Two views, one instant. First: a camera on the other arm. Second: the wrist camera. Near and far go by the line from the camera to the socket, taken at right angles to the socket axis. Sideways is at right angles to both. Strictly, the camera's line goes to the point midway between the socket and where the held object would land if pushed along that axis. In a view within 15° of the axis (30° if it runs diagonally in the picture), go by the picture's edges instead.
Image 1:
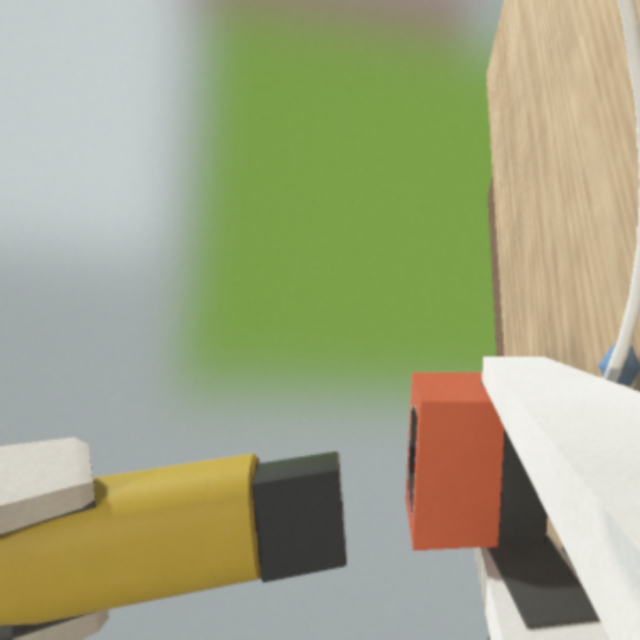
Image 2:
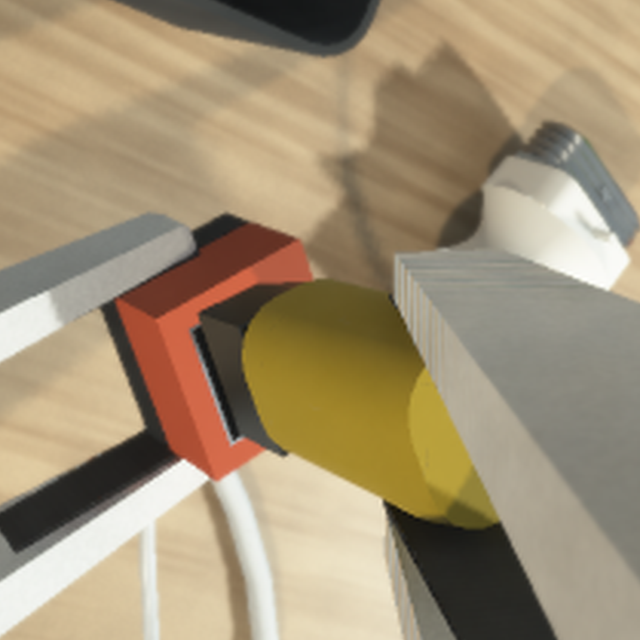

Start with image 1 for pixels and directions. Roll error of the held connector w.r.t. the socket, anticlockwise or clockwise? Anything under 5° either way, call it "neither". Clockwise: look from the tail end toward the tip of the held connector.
neither
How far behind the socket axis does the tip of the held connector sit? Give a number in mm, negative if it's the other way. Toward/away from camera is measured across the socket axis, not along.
-0.6
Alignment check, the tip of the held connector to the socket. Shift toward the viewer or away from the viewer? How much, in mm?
away, 0.6 mm
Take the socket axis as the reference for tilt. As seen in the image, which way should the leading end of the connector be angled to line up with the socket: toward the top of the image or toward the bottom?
bottom
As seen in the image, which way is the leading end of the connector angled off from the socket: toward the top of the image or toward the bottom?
top
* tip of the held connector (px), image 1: [342, 499]
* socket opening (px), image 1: [412, 454]
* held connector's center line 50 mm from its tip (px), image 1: [23, 555]
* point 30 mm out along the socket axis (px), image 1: [242, 457]
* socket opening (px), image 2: [259, 358]
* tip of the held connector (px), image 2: [267, 348]
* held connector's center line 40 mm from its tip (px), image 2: [420, 403]
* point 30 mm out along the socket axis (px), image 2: [374, 418]
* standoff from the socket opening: 12.4 mm
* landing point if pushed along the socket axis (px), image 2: [224, 326]
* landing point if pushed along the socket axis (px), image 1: [411, 497]
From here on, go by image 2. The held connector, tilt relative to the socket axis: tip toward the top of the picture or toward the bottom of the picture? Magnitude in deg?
down, 3°
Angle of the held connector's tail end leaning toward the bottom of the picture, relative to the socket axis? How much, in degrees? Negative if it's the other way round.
-3
